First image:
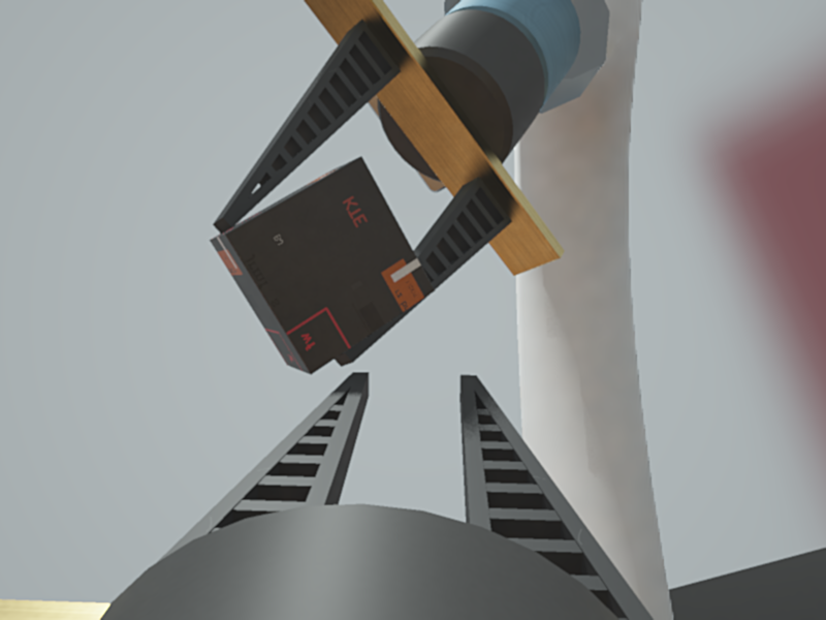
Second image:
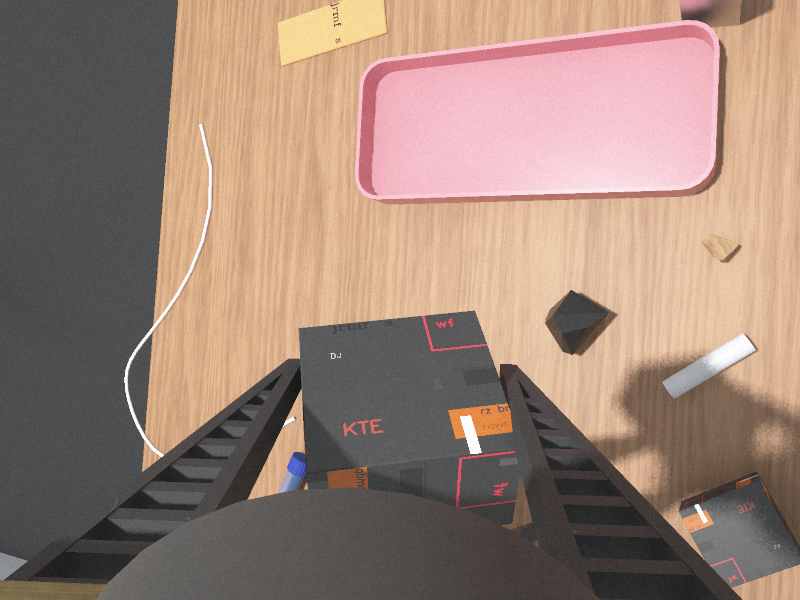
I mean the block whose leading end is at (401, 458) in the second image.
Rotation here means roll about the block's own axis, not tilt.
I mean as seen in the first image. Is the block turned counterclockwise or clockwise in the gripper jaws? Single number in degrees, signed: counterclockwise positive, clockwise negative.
-11
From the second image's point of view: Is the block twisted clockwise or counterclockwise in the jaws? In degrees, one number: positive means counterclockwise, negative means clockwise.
11
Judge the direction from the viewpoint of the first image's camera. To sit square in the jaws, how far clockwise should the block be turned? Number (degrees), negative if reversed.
-11
